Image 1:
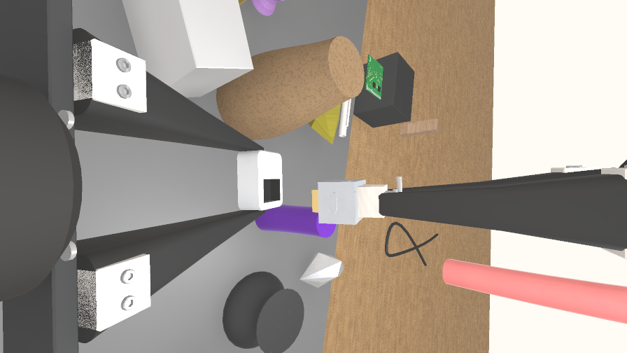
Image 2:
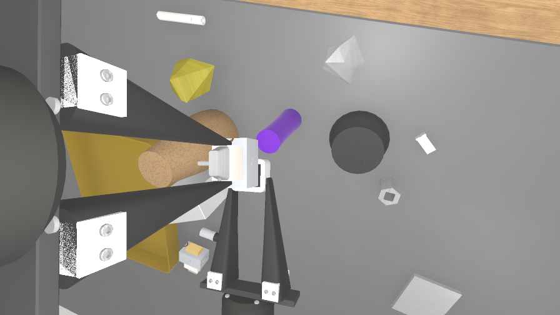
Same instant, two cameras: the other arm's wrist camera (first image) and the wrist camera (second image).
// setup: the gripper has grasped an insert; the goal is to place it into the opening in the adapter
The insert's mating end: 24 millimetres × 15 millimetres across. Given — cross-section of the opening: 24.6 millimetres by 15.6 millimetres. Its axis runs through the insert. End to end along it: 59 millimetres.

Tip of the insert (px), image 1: (317, 199)
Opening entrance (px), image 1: (272, 190)
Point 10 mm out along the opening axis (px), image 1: (285, 190)
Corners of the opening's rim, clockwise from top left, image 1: (263, 179), (279, 178), (280, 200), (263, 203)
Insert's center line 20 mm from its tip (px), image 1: (345, 199)
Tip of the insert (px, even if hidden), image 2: (248, 162)
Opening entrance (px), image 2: (253, 175)
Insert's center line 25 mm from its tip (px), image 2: (236, 163)
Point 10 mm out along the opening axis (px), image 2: (249, 175)
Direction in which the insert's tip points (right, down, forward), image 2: [0.31, 0.02, 0.95]
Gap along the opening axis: 29 mm
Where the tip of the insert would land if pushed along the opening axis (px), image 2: (260, 163)
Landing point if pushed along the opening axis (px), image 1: (280, 199)
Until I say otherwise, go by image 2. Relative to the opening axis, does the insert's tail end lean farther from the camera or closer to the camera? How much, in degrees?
1 degree closer
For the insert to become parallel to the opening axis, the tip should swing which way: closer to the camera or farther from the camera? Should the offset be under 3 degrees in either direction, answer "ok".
ok
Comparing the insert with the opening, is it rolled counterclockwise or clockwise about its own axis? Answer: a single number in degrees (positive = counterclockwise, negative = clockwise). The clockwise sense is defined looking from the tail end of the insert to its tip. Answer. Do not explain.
1
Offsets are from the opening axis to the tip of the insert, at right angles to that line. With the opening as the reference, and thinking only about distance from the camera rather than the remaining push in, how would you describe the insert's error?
Closer to the camera than the target
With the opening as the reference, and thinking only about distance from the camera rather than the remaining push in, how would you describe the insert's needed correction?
Further from the camera
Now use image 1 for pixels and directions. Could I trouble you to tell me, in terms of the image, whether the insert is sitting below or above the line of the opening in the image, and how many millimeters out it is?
Below, 6 mm
